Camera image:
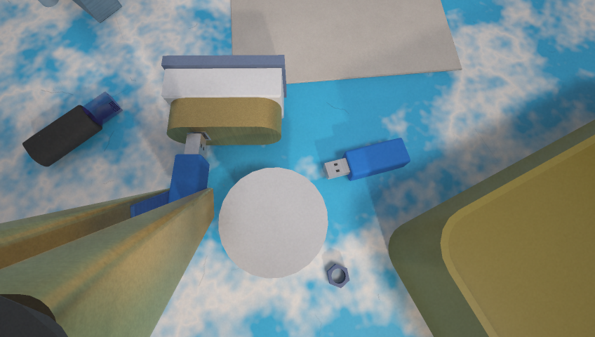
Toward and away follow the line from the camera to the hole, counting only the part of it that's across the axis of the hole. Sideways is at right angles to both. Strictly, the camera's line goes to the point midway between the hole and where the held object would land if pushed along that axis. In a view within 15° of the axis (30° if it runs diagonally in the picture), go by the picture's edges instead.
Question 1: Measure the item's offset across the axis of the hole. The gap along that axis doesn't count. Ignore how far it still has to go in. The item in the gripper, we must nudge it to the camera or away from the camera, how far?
Away from the camera, 2 mm.
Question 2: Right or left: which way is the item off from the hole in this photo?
It's off to the left.
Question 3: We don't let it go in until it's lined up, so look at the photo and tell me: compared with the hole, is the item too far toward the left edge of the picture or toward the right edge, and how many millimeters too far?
Toward the left edge, 1 mm
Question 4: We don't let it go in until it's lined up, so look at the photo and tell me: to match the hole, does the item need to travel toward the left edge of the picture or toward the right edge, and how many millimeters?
Toward the right edge, 1 mm
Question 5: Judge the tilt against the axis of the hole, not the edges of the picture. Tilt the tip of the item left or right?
Left
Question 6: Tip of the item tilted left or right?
Right
